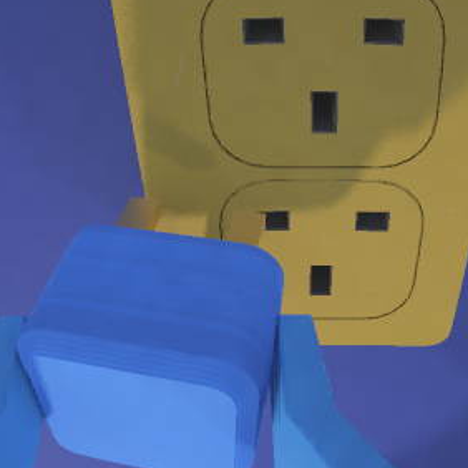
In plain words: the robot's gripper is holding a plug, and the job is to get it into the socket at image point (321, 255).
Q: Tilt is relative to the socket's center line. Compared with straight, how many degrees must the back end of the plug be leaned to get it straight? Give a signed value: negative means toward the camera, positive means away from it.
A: -4°
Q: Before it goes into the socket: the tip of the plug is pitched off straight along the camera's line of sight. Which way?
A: Toward the lens
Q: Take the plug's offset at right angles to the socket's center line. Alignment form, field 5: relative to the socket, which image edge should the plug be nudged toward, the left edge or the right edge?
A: Right edge
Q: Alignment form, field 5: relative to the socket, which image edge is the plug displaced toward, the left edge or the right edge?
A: Left edge
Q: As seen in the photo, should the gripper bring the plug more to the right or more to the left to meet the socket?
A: It should bring it more to the right.
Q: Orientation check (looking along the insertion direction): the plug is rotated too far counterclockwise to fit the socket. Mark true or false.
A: False
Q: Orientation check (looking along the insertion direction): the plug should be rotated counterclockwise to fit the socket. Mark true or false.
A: True
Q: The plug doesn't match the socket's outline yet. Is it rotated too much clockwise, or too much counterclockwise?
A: It's rotated too much clockwise.
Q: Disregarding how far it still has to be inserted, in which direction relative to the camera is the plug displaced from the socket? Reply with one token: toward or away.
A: toward
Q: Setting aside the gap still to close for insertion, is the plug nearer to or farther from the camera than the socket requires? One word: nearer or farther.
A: nearer
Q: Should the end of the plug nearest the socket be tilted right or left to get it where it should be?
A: left
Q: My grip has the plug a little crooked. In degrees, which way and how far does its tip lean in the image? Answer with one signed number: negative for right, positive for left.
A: -7°
